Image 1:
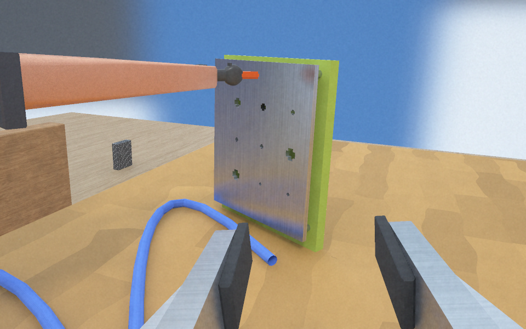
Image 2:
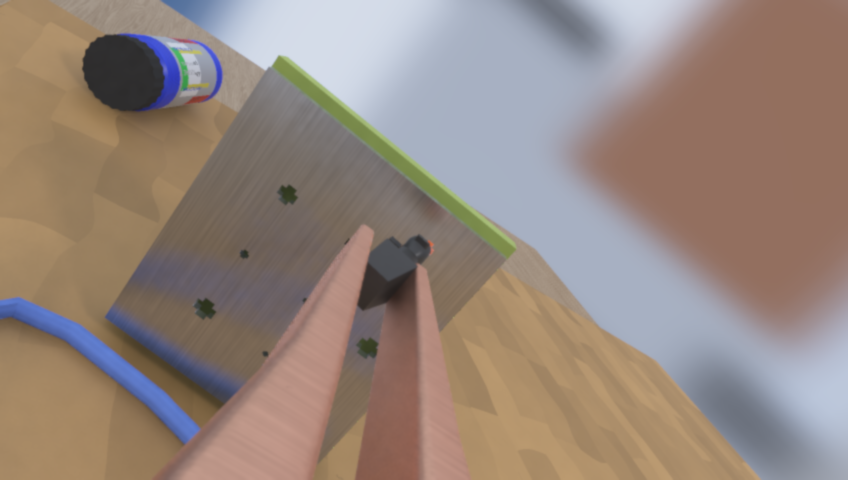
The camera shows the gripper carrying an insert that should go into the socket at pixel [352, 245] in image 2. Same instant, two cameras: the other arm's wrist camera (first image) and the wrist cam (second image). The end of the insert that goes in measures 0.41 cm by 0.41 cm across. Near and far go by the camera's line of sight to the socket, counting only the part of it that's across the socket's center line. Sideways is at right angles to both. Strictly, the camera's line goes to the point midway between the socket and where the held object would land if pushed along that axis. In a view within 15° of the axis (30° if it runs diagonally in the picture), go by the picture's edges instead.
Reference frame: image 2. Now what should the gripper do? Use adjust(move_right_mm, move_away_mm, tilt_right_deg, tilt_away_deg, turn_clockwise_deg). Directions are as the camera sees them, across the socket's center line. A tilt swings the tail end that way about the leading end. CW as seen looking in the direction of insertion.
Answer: adjust(-20.3, 18.8, 13, 2, 0)
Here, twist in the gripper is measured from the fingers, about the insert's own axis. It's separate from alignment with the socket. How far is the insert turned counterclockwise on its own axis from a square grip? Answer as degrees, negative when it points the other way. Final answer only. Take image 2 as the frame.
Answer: 0
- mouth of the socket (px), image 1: (263, 107)
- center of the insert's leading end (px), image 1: (257, 75)
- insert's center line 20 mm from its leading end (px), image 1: (226, 75)
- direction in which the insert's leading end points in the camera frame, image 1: [0.86, -0.11, 0.49]
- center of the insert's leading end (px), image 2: (427, 247)
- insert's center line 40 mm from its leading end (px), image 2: (376, 277)
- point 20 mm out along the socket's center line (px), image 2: (336, 265)
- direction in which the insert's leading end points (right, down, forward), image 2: [0.27, -0.14, 0.95]
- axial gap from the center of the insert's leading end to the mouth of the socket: 21.5 mm
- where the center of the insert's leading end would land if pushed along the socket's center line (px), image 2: (432, 228)
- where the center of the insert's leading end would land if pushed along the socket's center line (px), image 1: (283, 74)
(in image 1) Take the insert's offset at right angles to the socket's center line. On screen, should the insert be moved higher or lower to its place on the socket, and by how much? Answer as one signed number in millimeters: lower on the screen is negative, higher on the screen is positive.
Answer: -19.7 mm
